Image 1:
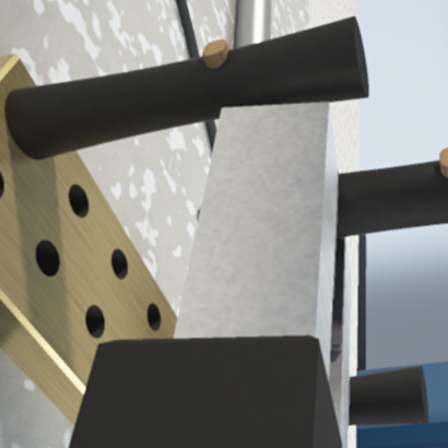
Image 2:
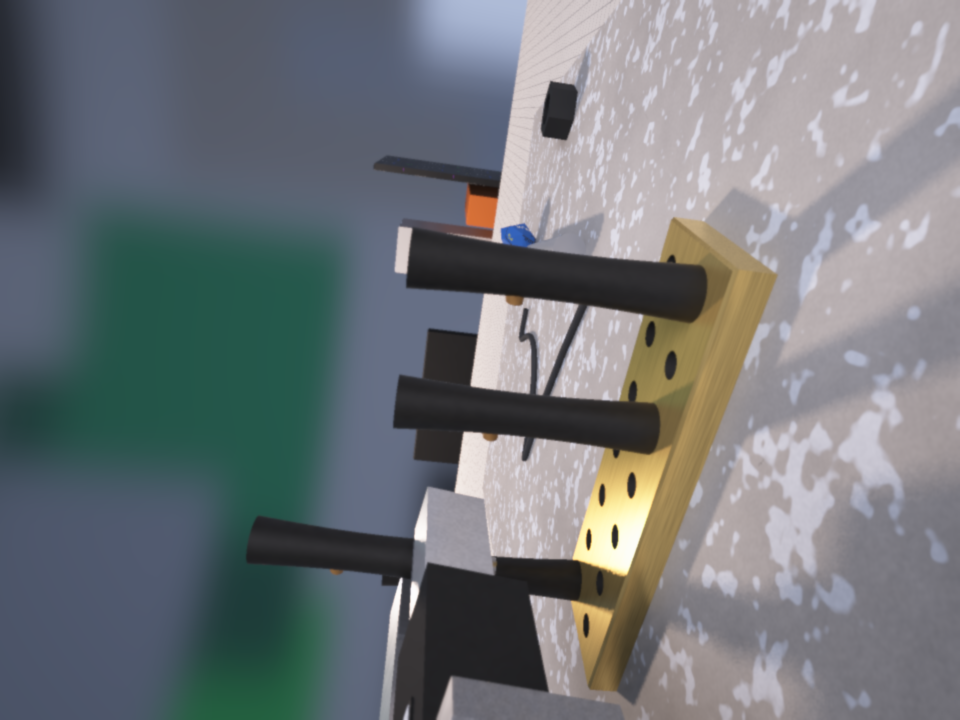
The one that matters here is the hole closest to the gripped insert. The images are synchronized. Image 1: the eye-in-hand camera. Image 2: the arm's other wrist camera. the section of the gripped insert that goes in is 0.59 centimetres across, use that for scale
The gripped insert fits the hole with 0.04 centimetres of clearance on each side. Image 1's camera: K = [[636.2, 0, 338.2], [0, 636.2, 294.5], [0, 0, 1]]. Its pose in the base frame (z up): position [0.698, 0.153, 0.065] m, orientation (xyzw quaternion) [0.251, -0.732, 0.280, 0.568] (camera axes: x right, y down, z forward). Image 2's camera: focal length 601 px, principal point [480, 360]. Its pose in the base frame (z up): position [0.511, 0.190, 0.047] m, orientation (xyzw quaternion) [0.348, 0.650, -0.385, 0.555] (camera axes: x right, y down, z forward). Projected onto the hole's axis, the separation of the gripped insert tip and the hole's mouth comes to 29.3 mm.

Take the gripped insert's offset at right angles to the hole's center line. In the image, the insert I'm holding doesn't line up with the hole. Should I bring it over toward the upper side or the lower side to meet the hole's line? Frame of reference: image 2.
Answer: lower
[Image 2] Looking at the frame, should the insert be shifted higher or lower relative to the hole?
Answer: Lower
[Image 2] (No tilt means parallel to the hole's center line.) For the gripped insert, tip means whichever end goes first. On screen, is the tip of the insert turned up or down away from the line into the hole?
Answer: down
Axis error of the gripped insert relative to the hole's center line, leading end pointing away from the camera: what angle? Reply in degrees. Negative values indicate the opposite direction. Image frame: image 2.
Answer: 1.1
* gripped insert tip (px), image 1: [203, 223]
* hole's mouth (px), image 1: [47, 258]
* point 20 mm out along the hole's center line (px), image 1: [151, 242]
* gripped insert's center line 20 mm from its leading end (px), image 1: [317, 208]
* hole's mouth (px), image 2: [599, 583]
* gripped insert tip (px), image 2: [494, 568]
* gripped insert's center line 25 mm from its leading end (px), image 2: [403, 557]
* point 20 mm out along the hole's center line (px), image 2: [528, 577]
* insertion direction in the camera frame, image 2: [0.99, 0.11, 0.09]
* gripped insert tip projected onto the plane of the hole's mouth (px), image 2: [597, 577]
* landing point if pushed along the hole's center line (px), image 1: [51, 247]
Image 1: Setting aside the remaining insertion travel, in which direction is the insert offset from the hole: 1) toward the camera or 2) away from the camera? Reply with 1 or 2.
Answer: 2
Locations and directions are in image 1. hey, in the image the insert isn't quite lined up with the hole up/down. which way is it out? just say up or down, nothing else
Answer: up
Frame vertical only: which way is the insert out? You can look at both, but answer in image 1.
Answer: Toward the top
